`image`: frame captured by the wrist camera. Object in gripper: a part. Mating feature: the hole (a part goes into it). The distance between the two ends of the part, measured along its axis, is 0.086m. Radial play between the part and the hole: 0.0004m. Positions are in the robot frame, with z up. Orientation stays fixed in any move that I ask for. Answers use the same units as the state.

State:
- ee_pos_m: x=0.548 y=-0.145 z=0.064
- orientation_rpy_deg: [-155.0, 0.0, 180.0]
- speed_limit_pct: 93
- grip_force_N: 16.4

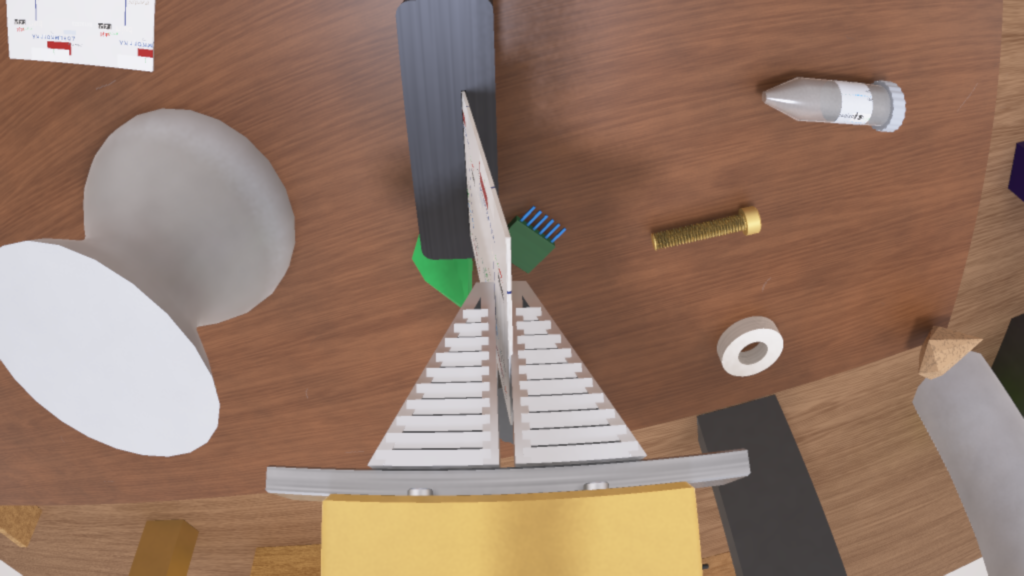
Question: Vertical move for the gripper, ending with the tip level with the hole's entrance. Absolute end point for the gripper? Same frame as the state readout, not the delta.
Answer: x=0.548 y=-0.145 z=0.064
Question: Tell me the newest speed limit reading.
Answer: 93%
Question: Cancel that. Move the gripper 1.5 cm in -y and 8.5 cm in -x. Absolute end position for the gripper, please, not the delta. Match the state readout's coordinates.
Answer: x=0.463 y=-0.160 z=0.064
